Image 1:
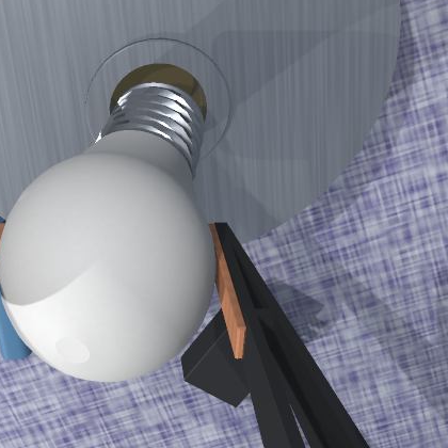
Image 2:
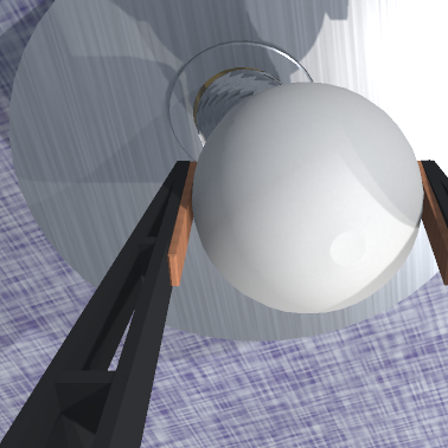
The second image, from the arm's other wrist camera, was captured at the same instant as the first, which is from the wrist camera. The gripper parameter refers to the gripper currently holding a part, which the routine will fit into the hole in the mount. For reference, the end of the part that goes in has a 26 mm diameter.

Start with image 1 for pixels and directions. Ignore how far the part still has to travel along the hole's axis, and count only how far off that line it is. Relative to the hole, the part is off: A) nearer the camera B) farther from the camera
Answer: B
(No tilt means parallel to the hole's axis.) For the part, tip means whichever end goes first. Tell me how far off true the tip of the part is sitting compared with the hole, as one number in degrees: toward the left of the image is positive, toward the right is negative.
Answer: -17.5°
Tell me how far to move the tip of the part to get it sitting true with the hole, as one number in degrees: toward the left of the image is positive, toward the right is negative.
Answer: 17.5°
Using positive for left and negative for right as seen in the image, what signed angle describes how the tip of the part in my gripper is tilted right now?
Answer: -17.5°
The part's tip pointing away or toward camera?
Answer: toward
